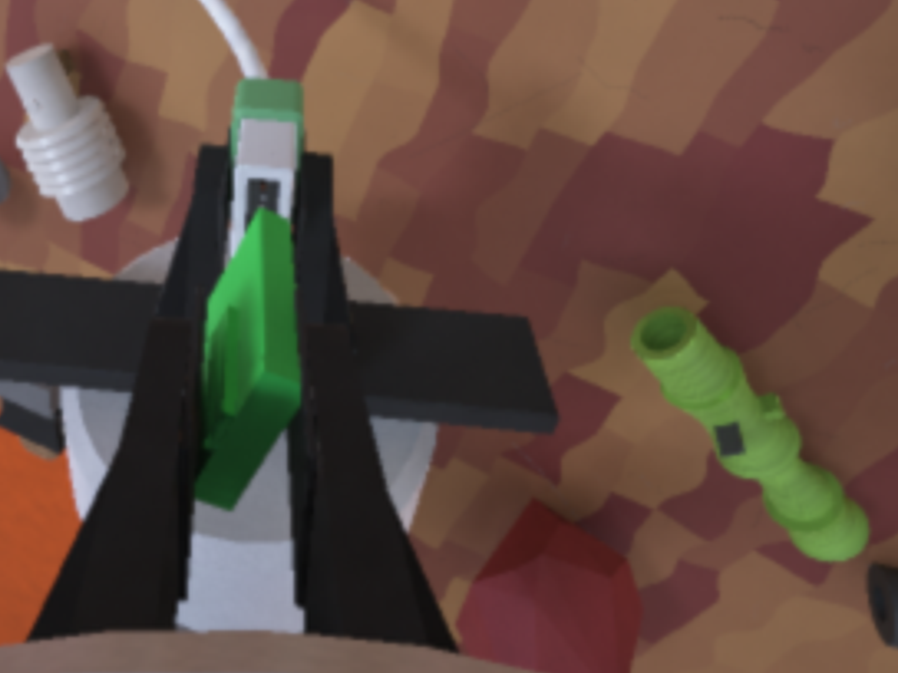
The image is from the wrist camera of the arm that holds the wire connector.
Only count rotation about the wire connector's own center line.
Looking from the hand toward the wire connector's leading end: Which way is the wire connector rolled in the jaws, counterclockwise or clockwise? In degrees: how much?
clockwise, 22.6 degrees
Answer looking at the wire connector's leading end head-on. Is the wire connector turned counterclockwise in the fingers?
yes
